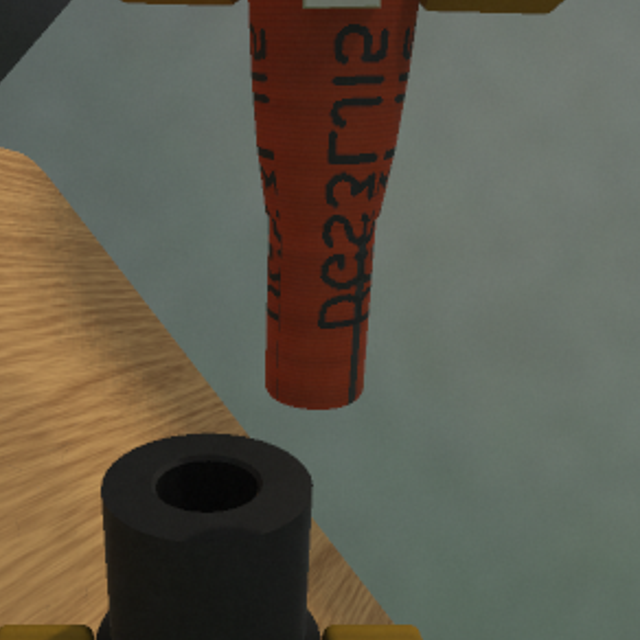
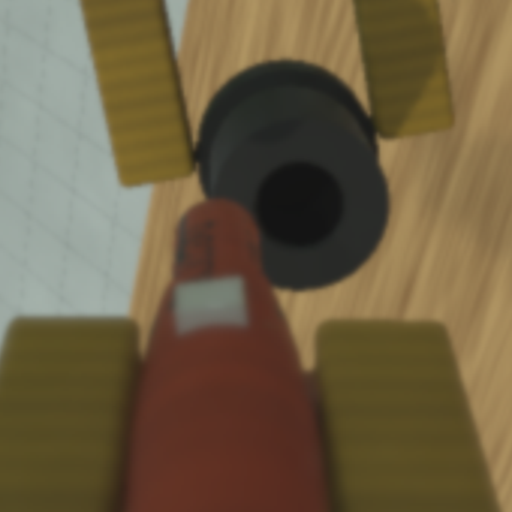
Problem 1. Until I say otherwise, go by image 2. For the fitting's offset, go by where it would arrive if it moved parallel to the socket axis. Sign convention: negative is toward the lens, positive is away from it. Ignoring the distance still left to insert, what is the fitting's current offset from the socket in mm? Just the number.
-1.4
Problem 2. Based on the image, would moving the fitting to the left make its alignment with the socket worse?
Yes
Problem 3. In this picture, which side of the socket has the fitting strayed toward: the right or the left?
It has strayed toward the left.
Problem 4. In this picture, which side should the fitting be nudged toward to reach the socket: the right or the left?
It should be nudged toward the right.
